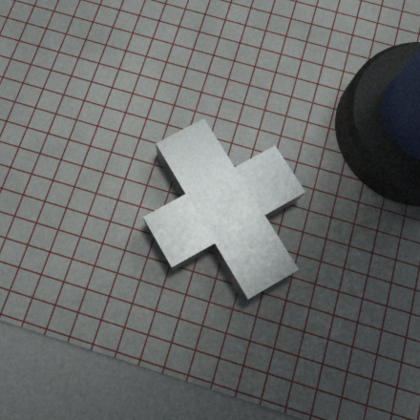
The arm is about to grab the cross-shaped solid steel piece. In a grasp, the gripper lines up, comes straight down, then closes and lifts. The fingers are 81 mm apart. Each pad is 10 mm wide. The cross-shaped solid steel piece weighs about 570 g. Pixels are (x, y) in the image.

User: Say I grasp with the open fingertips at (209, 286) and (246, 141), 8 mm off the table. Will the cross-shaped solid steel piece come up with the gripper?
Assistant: Yes.
